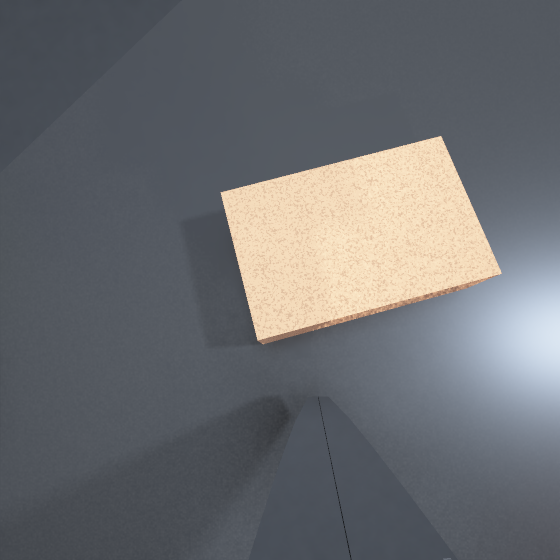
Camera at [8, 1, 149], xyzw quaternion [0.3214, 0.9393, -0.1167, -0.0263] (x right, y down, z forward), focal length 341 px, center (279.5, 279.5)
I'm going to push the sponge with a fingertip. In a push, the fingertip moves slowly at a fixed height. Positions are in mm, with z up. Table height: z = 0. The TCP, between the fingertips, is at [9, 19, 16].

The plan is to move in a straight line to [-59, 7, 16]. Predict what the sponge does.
It slides, and turns counterclockwise by about 15° (seen from above).

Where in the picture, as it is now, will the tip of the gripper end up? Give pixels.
[431, 269]
